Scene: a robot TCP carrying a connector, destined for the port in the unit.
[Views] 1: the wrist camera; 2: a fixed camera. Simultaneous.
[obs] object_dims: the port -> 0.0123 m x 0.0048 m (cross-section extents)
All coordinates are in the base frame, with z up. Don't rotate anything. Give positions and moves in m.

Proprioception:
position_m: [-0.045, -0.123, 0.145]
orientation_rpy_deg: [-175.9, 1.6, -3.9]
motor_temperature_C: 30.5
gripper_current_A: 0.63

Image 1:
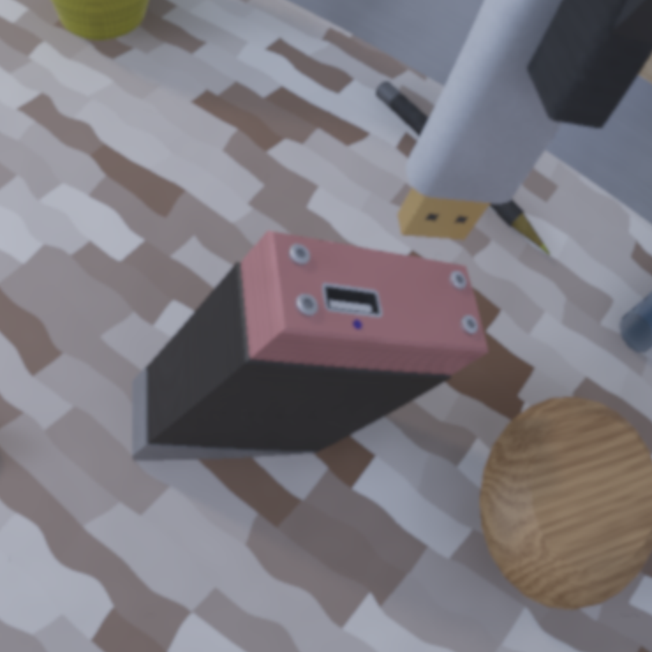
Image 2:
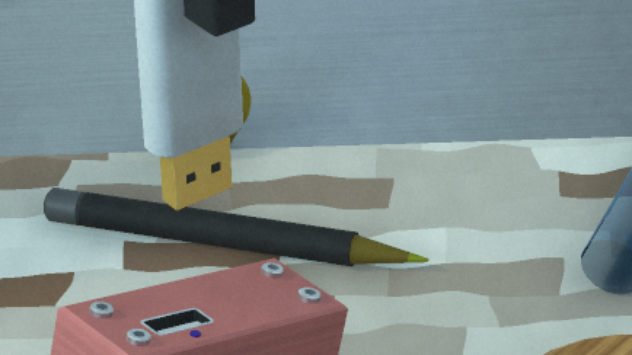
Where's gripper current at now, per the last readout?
0.63 A
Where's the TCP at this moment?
[-0.045, -0.123, 0.145]
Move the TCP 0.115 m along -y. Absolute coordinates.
[-0.045, -0.238, 0.145]
